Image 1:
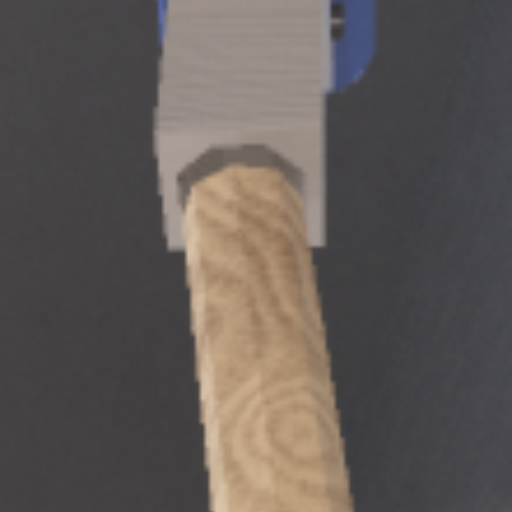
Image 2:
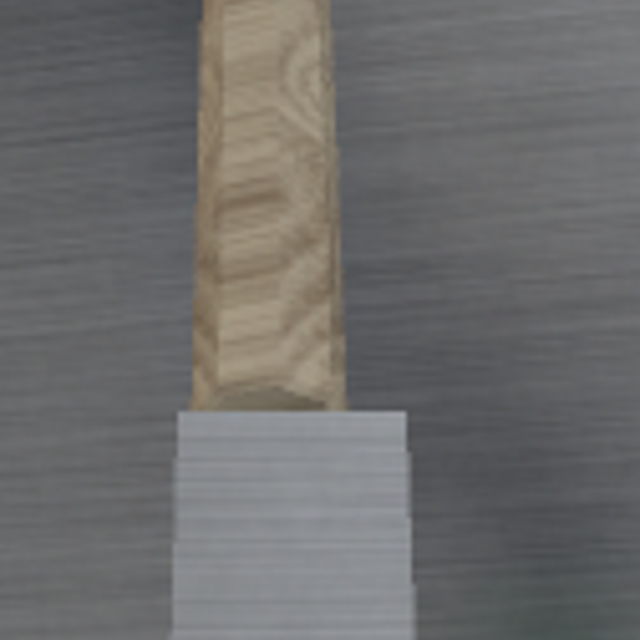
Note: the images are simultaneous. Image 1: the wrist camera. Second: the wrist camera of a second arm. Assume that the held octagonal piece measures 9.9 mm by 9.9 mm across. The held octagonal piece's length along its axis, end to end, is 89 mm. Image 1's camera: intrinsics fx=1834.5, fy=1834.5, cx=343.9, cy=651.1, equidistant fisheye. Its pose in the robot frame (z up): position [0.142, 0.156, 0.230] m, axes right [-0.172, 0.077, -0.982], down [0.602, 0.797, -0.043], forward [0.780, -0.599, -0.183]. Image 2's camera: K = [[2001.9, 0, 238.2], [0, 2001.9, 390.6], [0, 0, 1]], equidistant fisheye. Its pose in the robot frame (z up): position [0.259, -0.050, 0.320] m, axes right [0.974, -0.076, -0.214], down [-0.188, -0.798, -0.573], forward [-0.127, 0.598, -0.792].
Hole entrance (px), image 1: (241, 191)
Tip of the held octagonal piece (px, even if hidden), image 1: (241, 203)
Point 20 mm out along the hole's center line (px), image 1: (235, 357)
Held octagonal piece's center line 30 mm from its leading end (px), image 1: (276, 467)
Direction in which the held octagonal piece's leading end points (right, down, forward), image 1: [-0.13, -0.84, 0.53]
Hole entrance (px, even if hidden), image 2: (292, 469)
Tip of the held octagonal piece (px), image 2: (269, 430)
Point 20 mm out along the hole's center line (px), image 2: (290, 230)
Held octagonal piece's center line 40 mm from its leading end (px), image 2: (266, 42)
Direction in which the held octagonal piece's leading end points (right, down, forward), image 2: [0.00, 0.77, -0.64]
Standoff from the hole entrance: 0.0032 m
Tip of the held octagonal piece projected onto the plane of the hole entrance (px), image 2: (269, 470)
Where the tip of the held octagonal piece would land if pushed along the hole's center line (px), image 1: (242, 179)
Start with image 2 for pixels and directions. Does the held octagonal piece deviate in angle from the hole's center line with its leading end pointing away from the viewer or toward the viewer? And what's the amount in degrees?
Toward, 7 degrees
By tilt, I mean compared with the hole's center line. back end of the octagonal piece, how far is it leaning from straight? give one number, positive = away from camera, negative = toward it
+7°
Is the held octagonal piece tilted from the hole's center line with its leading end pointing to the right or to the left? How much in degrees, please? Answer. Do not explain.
0 degrees
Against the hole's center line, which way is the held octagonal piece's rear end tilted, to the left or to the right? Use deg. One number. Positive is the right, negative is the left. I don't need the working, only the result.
0
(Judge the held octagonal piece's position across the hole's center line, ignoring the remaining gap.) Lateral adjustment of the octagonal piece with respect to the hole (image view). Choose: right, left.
Right
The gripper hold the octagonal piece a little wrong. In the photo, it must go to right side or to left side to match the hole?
Right side
